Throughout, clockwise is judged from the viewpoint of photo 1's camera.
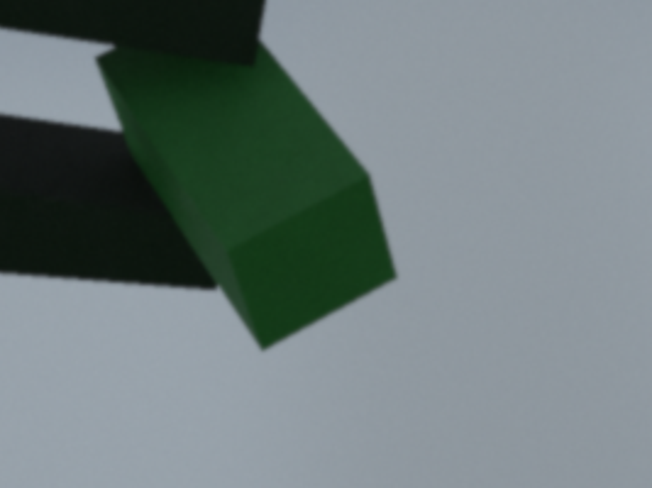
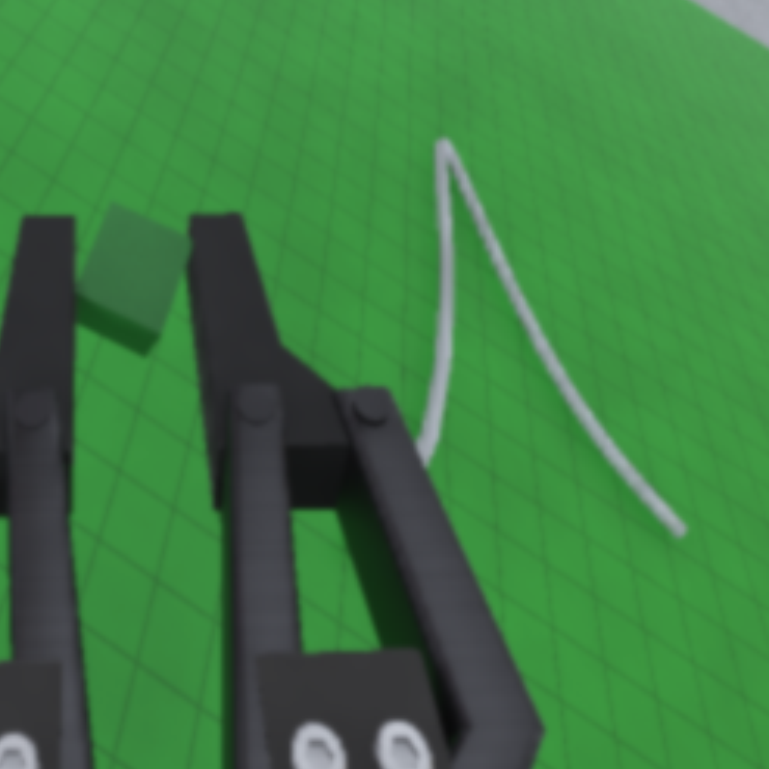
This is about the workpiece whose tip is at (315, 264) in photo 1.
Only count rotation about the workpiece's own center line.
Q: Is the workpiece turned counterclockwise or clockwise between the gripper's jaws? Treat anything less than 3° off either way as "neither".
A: counterclockwise
